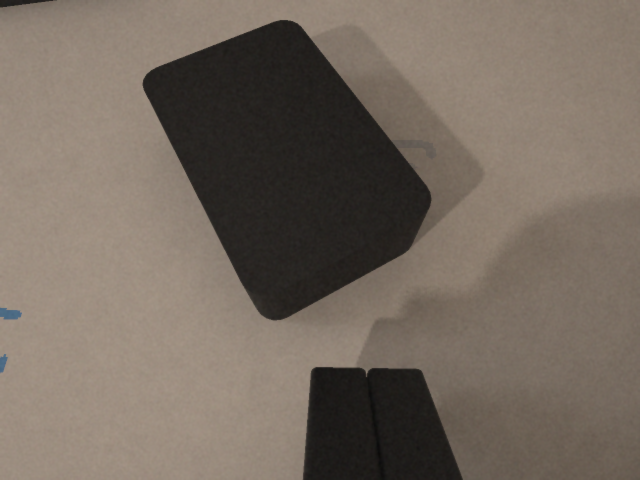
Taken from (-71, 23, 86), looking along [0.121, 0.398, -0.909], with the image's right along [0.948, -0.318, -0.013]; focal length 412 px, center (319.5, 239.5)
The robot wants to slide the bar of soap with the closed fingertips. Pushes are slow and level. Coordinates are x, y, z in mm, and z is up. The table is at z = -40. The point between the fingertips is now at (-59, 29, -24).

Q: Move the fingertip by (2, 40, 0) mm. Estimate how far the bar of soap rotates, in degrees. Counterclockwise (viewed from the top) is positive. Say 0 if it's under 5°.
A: 0
